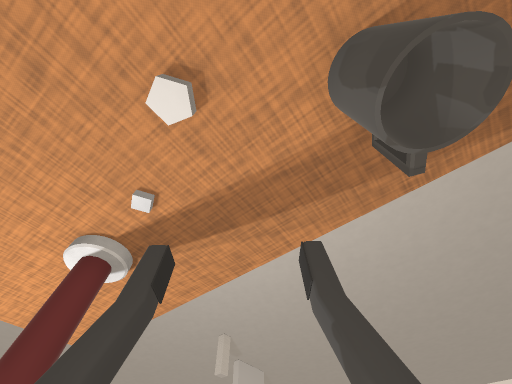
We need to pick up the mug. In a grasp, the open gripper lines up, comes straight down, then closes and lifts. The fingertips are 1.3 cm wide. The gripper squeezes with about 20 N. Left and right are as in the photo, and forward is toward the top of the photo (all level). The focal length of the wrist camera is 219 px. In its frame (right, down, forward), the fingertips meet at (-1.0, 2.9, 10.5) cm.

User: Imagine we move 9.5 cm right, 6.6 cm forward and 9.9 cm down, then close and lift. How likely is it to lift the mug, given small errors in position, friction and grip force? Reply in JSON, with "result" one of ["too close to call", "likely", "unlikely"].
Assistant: {"result": "likely"}
